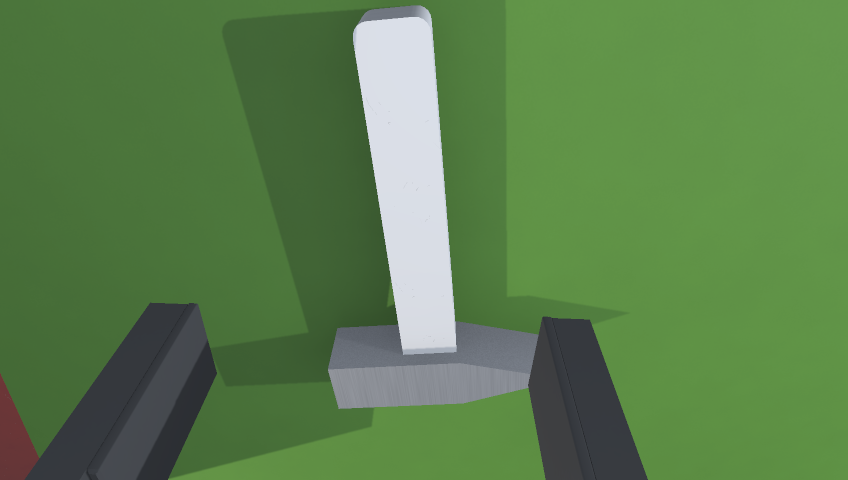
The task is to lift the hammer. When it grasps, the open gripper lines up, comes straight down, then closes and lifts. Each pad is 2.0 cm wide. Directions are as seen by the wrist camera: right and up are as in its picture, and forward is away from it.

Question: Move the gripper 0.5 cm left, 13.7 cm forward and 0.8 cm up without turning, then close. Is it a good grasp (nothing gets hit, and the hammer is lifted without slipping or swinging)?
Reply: No.

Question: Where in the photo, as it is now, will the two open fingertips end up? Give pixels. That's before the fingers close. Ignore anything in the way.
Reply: (318, 265) and (460, 270)
